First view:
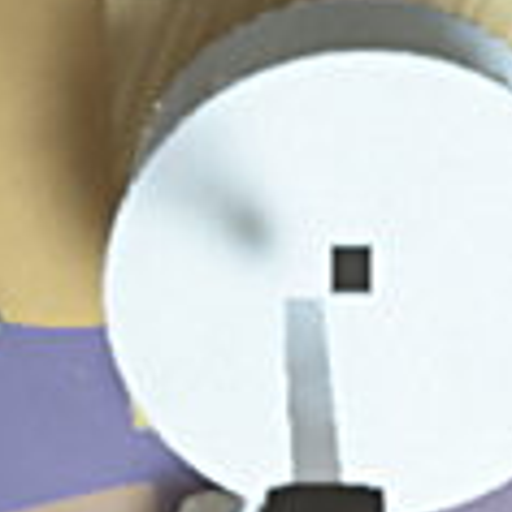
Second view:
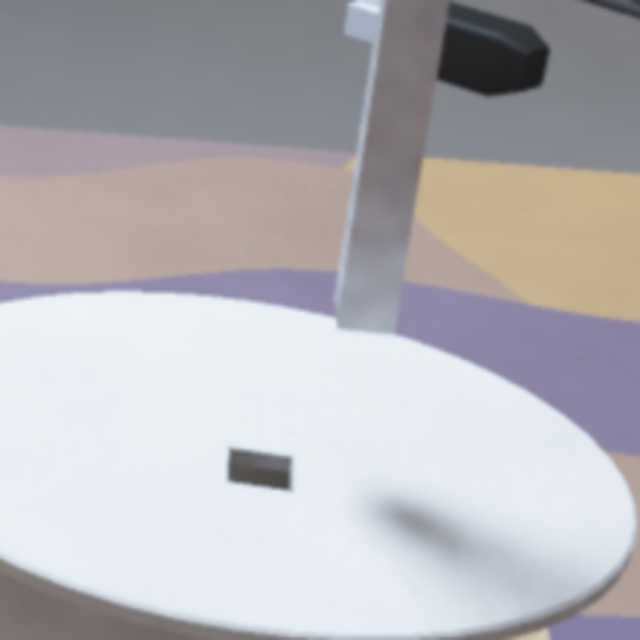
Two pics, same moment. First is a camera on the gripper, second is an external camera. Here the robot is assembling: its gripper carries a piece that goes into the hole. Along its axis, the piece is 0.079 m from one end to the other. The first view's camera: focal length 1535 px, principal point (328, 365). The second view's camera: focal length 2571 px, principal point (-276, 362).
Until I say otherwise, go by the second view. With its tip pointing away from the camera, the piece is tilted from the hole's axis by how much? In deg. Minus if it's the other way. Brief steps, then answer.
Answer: Tip at (363, 319)
20 mm back along its center line: (394, 124)
If it were straight, that would be at (401, 121)
The difference has a component of 2.9 px nearer to the camera
At about 3.22 px/mm, that's 2.9 / 3.22 = 0.9 mm
Its rear end leans asin(0.9 / 20) = 3° that way, so its tip points further from the camera
So: 3
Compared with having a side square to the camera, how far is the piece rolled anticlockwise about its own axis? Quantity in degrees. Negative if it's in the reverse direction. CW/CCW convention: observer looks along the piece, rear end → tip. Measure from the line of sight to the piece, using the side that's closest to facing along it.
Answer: 5
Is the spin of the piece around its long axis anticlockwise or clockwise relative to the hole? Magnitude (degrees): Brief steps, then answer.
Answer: Across its tip, its midline runs from (339, 316) to (387, 322)
Matched to the hole, that would run from (339, 316) to (387, 322)
So it's rolled about 0°
So: 0°
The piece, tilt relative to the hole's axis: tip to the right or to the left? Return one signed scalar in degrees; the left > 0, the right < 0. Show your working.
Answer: Tip at (363, 319)
20 mm back along its center line: (394, 124)
If it were straight, that would be at (401, 121)
The difference has a component of 7.1 px to the left
At about 11.16 px/mm, that's 7.1 / 11.16 = 0.6 mm
Its rear end leans asin(0.6 / 20) = 2° that way, so its tip points to the right
So: -2
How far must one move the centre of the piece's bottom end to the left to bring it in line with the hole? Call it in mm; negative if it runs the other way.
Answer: 7.0
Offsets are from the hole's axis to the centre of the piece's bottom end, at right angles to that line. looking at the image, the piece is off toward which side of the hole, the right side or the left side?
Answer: the right side
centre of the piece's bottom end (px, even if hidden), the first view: (303, 319)
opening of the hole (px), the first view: (351, 270)
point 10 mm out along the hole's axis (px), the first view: (352, 298)
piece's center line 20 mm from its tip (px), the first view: (308, 382)
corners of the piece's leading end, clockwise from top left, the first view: (286, 298), (319, 297), (319, 341), (287, 341)
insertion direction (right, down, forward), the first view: [-0.01, -0.46, 0.89]
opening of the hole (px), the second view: (260, 468)
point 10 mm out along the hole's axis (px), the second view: (277, 377)
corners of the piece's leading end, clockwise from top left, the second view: (339, 302), (386, 308), (388, 336), (339, 330)
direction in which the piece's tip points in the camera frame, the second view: [-0.03, 0.90, 0.44]
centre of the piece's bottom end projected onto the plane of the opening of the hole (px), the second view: (332, 480)
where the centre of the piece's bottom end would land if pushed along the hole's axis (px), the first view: (303, 269)
